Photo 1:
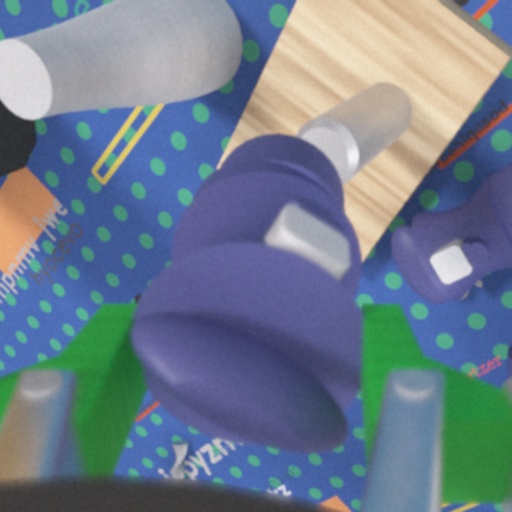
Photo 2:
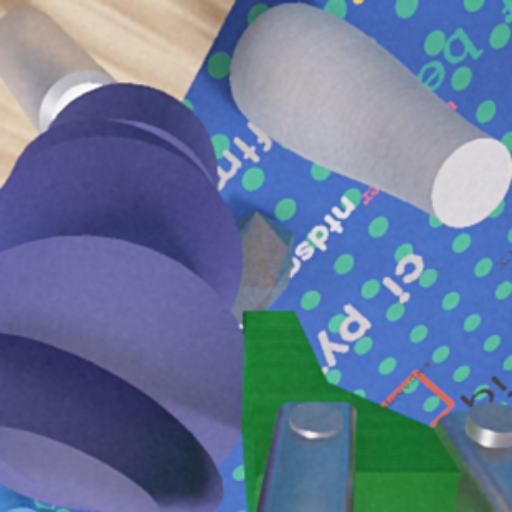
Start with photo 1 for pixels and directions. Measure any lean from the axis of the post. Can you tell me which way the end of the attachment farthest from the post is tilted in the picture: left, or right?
Right

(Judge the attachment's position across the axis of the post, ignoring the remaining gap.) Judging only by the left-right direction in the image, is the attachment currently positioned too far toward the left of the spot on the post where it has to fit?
No

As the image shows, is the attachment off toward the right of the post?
Yes

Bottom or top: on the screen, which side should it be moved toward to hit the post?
top
